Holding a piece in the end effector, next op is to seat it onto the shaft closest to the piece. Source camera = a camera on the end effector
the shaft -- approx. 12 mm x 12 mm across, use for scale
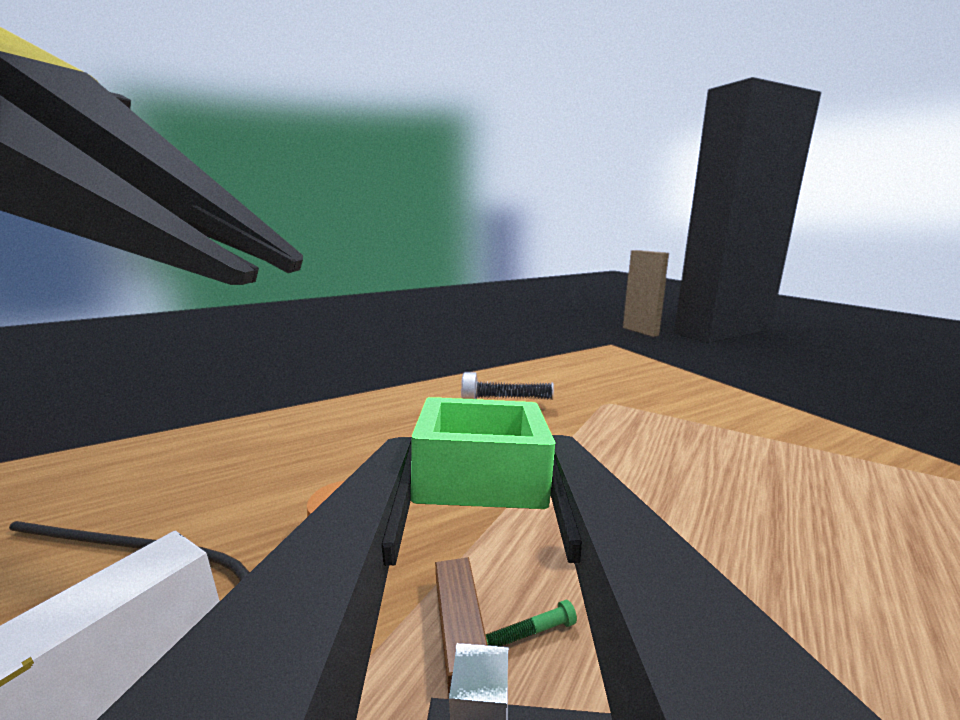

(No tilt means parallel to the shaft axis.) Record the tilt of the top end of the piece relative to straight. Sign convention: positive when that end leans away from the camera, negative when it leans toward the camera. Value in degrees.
7°

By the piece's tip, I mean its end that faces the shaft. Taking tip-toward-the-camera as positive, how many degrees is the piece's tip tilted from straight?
7 degrees

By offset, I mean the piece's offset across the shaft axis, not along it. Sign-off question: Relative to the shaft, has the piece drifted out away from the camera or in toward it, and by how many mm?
Out away from the camera, 18 mm

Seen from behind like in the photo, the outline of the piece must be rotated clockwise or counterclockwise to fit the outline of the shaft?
clockwise

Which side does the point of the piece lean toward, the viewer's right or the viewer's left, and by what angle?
The viewer's left, 4°

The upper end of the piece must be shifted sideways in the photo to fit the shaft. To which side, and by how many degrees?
Left, 4°

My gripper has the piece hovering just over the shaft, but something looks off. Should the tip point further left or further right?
Further right.
